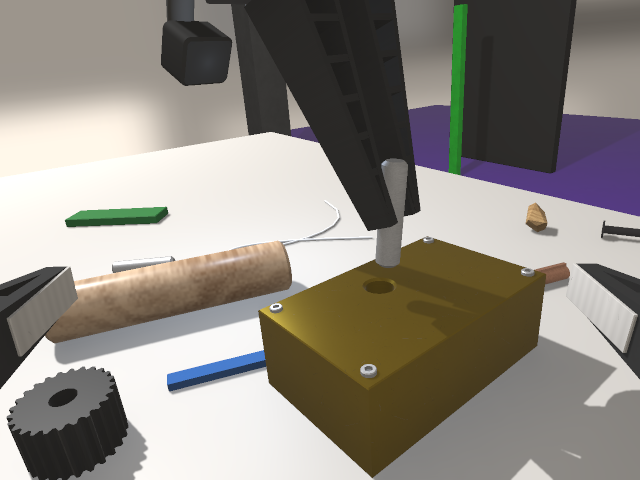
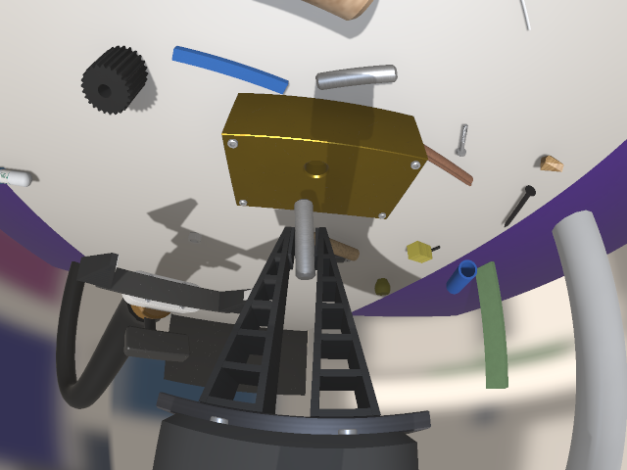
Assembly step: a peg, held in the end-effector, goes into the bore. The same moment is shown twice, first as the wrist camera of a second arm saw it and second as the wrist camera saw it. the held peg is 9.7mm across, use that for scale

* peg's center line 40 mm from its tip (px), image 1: (394, 165)
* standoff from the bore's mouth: 15.3 mm
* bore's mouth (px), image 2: (316, 169)
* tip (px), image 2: (303, 202)
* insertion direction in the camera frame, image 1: [0.08, 0.92, 0.38]
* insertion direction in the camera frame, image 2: [0.03, -0.89, 0.45]
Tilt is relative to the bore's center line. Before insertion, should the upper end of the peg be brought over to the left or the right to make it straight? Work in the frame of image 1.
left
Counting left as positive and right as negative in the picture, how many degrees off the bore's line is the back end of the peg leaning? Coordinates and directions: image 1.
-5°
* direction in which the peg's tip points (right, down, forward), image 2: [-0.04, -0.92, 0.40]
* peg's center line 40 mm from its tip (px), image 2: (305, 274)
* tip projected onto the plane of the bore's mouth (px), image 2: (305, 179)
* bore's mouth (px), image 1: (379, 285)
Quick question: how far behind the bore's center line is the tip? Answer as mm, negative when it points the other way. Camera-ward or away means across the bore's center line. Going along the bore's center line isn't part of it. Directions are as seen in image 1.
-10.7
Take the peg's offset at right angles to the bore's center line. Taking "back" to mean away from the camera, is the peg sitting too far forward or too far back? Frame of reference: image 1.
too far forward
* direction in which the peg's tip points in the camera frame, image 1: [-0.01, 0.93, 0.37]
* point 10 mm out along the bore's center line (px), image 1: (378, 264)
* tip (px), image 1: (387, 264)
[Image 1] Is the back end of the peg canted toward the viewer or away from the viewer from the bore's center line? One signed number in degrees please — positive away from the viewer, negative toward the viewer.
1
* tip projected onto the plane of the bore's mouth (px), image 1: (388, 297)
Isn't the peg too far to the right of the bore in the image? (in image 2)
No
